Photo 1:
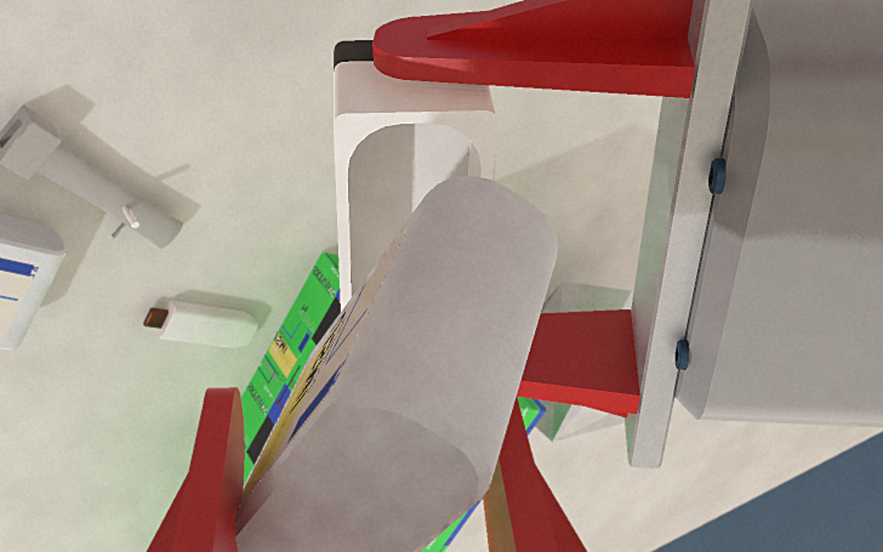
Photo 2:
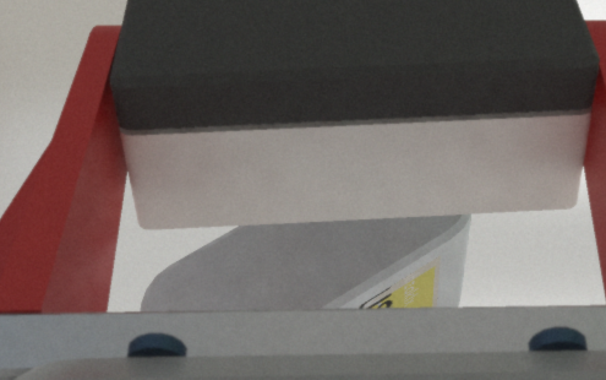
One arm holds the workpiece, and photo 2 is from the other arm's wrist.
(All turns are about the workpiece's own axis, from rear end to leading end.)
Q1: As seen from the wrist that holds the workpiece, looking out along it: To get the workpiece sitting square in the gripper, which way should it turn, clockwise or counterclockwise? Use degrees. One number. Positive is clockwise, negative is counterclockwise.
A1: -28
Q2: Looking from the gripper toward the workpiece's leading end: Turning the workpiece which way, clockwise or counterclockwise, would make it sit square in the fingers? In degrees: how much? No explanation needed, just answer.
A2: 28 deg counterclockwise
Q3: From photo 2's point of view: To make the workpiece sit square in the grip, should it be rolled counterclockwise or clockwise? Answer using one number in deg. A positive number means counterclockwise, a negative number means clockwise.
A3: -28
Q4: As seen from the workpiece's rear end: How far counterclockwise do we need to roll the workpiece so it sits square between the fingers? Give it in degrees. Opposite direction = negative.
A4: 28
